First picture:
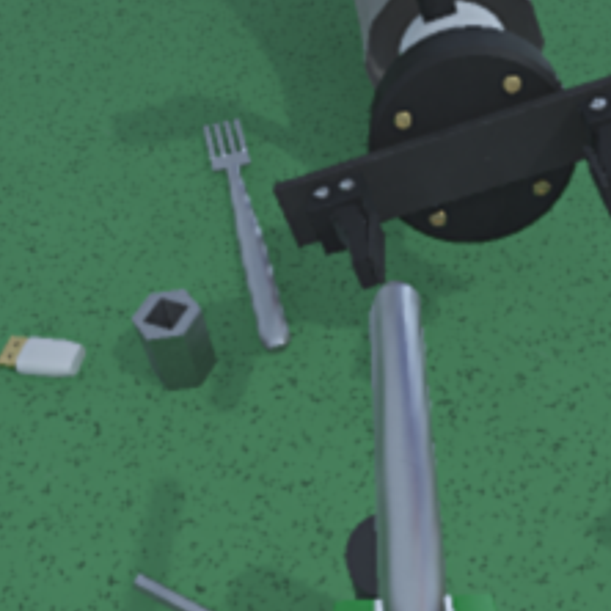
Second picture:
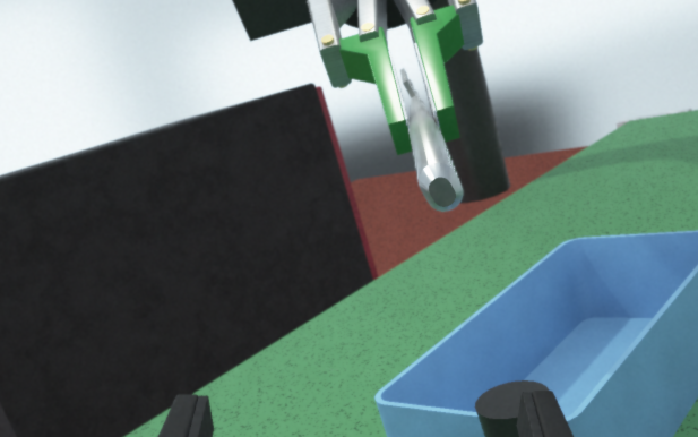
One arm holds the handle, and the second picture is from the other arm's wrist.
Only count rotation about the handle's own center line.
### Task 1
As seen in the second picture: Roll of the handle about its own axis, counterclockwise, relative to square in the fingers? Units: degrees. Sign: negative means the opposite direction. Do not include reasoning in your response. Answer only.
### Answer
15
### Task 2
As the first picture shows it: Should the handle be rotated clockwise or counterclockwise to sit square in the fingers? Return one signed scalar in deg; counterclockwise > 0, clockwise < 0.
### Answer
15
